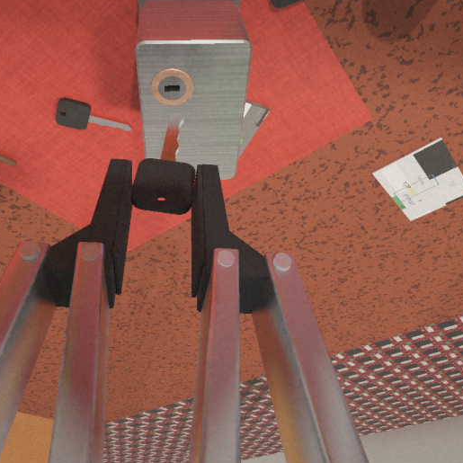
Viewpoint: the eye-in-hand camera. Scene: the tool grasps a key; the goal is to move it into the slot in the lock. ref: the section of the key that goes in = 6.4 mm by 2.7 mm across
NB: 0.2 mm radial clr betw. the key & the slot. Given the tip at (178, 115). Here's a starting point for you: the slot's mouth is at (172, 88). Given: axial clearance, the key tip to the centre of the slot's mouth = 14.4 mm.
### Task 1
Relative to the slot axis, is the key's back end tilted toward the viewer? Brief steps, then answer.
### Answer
Tip at (178, 115)
30 mm back along its center line: (167, 166)
If it were straight, that would be at (180, 164)
The difference has a component of 2.8 px away from the viewer
At about 1.98 px/mm, that's 2.8 / 1.98 = 1.4 mm
Its back end leans asin(1.4 / 30) = 3° that way, so its tip points toward the viewer
Final answer: No
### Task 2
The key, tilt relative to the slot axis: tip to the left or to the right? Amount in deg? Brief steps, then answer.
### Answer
Tip at (178, 115)
30 mm back along its center line: (167, 166)
If it were straight, that would be at (180, 164)
The difference has a component of 12.7 px to the left
At about 2.74 px/mm, that's 12.7 / 2.74 = 4.6 mm
Its back end leans asin(4.6 / 30) = 9° that way, so its tip points to the right
Final answer: Right, 9°
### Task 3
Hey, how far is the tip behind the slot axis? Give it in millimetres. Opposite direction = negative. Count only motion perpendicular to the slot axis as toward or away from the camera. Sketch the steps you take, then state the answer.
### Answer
Tip at (178, 115), slot at (172, 88)
Gap along the axis ≈ 14.4 mm
Pushed straight in, it lands at (177, 95)
Its miss has a component of 7.5 px away from the viewer
Scale that way ≈ 1.92 px/mm
Offset = 7.5 / 1.92 = 3.9 mm
Final answer: 3.9
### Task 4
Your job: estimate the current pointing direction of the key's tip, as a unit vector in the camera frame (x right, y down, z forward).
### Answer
[0.11, -0.71, 0.69]
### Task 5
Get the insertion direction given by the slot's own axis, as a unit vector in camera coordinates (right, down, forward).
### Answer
[-0.05, -0.68, 0.73]
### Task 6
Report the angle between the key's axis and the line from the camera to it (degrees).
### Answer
40°
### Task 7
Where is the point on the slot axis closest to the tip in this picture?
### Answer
(172, 107)
